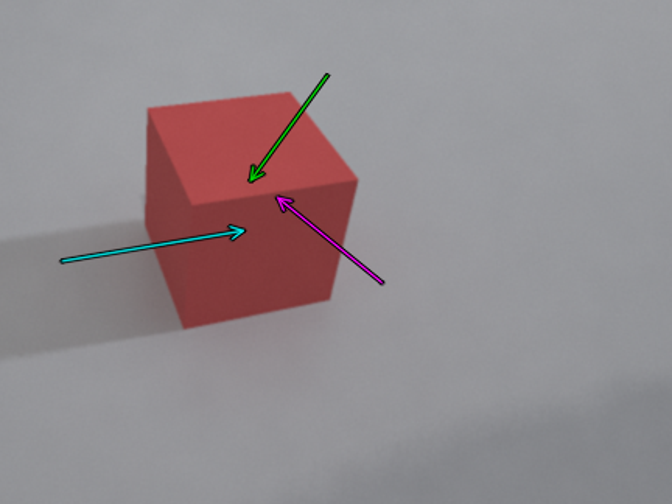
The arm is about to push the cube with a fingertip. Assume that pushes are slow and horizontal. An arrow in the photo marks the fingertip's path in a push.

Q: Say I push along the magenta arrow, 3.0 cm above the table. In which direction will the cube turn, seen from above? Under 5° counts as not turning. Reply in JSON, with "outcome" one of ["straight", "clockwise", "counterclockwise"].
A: {"outcome": "straight"}
